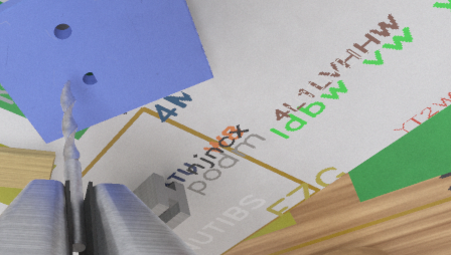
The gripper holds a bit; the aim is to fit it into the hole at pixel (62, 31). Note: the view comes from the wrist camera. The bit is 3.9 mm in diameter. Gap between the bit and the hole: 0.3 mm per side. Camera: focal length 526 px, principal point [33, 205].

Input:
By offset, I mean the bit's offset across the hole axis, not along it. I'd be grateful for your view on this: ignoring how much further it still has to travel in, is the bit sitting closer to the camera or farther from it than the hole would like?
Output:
farther
